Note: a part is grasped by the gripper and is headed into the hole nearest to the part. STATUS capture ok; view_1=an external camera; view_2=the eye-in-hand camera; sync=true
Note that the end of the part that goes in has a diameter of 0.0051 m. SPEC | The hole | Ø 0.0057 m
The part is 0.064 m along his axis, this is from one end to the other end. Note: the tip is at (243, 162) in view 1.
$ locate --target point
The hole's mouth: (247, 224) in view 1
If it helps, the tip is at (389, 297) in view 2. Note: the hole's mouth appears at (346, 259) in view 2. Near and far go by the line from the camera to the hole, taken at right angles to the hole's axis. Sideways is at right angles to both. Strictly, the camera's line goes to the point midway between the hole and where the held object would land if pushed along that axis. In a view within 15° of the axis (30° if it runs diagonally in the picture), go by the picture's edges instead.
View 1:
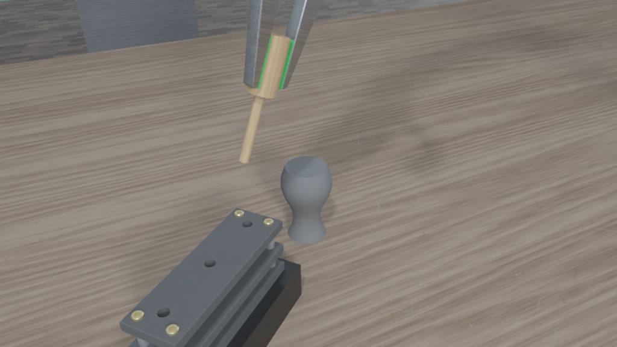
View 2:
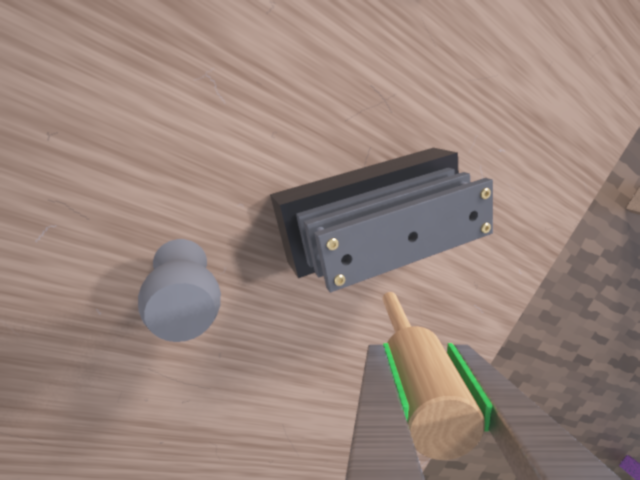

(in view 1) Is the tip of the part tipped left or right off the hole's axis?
Left
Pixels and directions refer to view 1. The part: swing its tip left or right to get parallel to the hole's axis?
Right
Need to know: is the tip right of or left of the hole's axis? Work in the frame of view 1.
Right
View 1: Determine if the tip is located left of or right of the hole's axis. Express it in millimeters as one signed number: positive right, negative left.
1
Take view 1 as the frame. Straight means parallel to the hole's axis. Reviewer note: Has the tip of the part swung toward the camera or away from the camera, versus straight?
The tip has swung 9° toward the camera.
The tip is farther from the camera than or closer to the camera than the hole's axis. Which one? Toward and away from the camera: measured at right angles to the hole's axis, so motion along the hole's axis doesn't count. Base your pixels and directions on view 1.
Closer
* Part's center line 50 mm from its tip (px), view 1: (267, 64)
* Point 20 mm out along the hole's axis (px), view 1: (244, 193)
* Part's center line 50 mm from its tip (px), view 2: (426, 384)
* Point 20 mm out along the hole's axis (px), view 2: (366, 278)
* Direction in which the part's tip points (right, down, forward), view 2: [0.00, -0.26, 0.97]
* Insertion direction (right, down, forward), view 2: [-0.33, -0.34, 0.88]
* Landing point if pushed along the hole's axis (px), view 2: (346, 257)
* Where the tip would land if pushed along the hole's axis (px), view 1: (249, 224)
